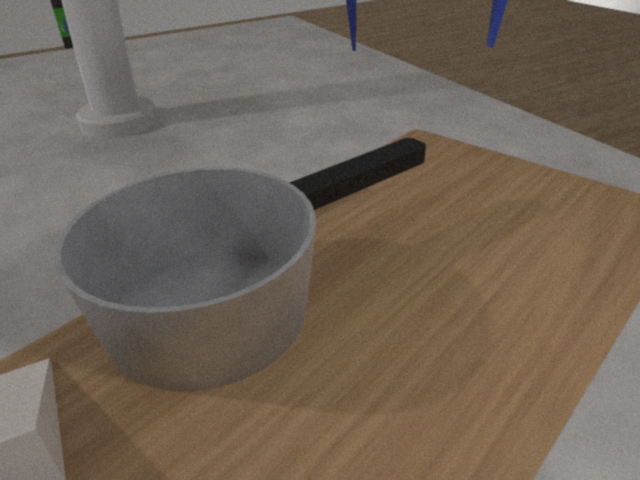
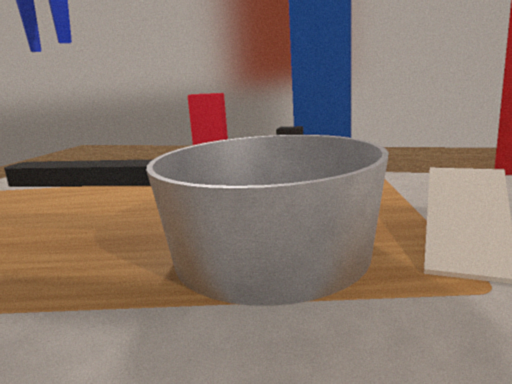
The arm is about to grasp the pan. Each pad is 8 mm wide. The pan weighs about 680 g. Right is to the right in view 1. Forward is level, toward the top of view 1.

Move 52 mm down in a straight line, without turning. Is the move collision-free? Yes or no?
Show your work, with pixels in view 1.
Path of the gripper's tip: (421, 47) to (415, 125)
Height above the table: 147 mm to 95 mm
Nothing is in the way.
Answer: Yes
